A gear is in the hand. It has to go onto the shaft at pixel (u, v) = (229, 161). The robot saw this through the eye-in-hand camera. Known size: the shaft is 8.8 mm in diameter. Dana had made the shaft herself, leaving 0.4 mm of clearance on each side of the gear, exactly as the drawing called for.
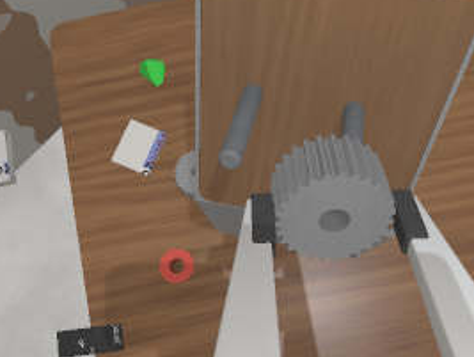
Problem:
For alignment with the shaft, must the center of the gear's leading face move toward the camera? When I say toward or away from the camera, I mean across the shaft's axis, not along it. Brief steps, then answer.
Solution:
Leading end at [326, 181], shaft at [229, 161]
Gap along the axis ≈ 11.4 mm
Pushed straight on, it lands at [328, 160]
Its miss has a component of 23.6 px toward the camera
Scale that way ≈ 2.21 px/mm
Offset = 23.6 / 2.21 = 10.7 mm
So: no

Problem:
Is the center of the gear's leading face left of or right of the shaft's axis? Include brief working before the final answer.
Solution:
Leading end at [326, 181], shaft at [229, 161]
Gap along the axis ≈ 11.4 mm
Pushed straight on, it lands at [328, 160]
Its miss has a component of 96.5 px right
Scale that way ≈ 2.78 px/mm
Offset = 96.5 / 2.78 = 34.7 mm
So: right

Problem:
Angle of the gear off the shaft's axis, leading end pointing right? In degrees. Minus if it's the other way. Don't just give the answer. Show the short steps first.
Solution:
Leading end at [326, 181]
10 mm back along its center line: [330, 201]
If it were straight, that would be at [323, 201]
The difference has a component of 6.3 px right
At about 3.13 px/mm, that's 6.3 / 3.13 = 2.0 mm
Its tail end leans asin(2.0 / 10) = 12° that way, so its leading end points left
So: -12
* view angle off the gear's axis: 40°
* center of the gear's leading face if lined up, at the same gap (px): [222, 181]
